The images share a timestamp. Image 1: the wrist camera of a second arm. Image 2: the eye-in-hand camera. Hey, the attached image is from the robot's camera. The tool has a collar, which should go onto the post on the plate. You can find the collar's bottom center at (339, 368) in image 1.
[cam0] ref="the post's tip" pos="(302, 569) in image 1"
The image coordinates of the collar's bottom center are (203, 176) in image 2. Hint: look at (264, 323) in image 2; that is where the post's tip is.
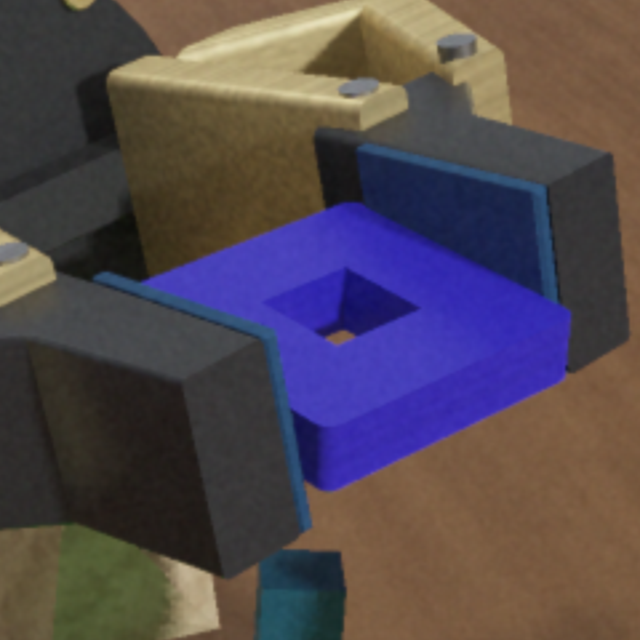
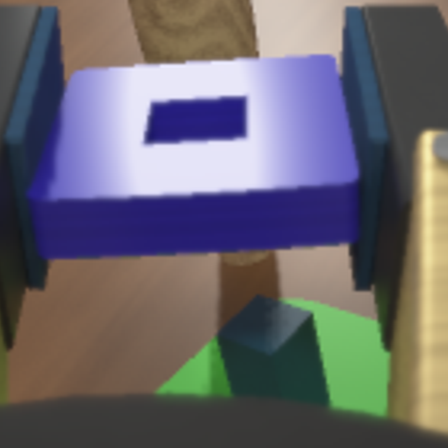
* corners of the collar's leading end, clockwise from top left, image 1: (111, 359), (351, 260), (571, 378), (326, 497)
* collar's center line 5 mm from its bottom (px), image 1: (340, 325)
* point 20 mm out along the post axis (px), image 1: (313, 395)
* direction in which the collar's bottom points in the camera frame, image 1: [0.00, 0.80, 0.60]
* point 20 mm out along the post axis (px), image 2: (233, 191)
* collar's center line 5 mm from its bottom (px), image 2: (199, 137)
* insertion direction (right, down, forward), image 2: [0.19, 0.90, 0.39]
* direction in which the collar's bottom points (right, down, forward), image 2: [0.08, 0.94, 0.34]
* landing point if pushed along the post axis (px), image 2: (239, 325)
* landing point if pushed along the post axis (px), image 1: (325, 562)
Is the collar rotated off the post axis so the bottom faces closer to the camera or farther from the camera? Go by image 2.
closer
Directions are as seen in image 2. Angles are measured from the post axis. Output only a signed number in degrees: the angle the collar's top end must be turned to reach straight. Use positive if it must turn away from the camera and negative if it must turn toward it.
-2
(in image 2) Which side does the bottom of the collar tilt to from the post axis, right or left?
left
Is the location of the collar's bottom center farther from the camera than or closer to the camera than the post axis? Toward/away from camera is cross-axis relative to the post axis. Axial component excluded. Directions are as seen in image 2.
farther
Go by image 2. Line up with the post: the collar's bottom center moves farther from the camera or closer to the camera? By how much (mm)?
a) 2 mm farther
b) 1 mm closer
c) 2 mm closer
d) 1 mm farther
b
